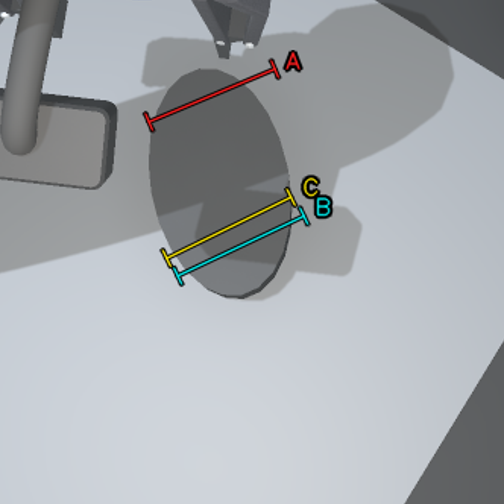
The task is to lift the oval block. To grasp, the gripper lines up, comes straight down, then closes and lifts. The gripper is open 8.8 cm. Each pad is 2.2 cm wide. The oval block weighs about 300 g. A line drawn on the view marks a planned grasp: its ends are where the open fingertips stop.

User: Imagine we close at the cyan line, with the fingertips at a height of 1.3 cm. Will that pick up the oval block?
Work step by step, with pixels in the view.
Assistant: Open fingertips: (177, 275) and (303, 216)
Way in: clear.
The fingers overlap it by 2.1 cm from their tips.
Width at the pads: 7.8 cm
Once gripped, the pads press on it about 20° from head-on.
Weight: about 300 g
Center of mass: (221, 184), 4.1 cm horizontally from the middle of where it's gripped
The pads can hold that.
Answer: Yes.
